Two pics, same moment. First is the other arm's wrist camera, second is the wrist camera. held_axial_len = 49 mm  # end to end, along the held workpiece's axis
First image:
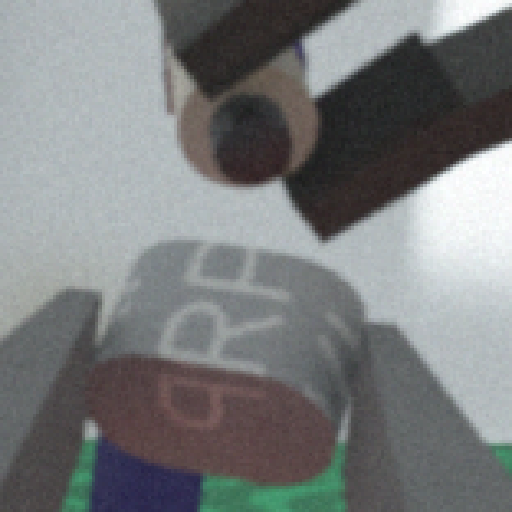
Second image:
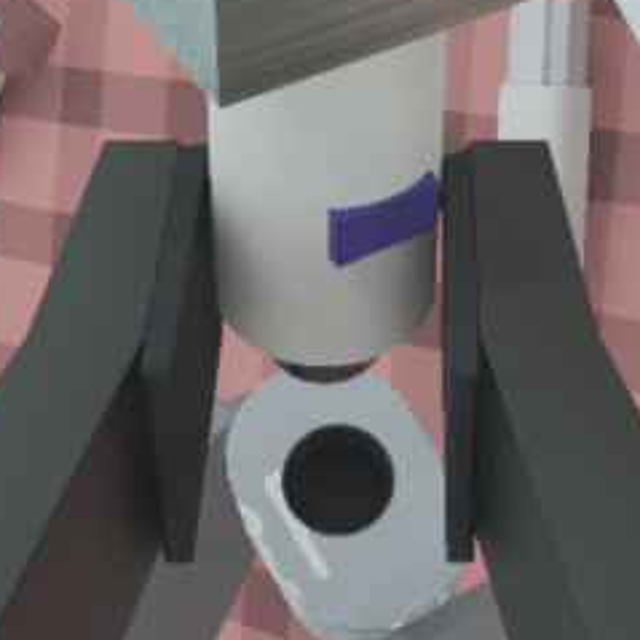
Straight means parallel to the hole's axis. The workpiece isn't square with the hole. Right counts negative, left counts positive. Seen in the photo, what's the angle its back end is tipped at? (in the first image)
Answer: 16°
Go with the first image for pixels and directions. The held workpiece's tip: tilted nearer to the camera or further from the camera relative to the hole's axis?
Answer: Nearer
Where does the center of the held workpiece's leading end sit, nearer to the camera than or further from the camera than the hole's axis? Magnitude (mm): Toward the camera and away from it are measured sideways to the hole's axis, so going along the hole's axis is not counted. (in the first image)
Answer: Further, 3.5 mm
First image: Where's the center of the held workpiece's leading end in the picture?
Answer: (253, 153)
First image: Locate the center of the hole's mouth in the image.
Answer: (238, 300)
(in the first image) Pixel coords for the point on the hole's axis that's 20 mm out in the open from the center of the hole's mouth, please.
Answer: (283, 174)
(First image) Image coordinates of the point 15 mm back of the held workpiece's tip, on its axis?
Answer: (241, 97)
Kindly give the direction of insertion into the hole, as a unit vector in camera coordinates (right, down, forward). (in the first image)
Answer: [-0.19, 0.64, -0.74]
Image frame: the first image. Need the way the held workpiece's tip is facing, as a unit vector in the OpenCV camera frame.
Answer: [0.19, 0.45, -0.87]
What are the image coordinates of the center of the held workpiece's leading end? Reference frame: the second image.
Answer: (325, 342)
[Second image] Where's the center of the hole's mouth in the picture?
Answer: (338, 479)
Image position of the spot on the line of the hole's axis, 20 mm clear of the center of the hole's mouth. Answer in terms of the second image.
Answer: (333, 422)
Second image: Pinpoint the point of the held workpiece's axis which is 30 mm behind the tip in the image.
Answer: (326, 51)
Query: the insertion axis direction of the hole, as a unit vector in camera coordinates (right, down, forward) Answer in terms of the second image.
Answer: [-0.02, 0.40, 0.91]
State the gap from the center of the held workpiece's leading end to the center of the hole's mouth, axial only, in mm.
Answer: 25.0 mm
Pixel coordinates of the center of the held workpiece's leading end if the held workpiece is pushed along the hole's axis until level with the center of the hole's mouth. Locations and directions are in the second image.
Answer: (332, 423)
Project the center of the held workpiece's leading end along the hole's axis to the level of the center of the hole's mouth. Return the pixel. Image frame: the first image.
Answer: (195, 306)
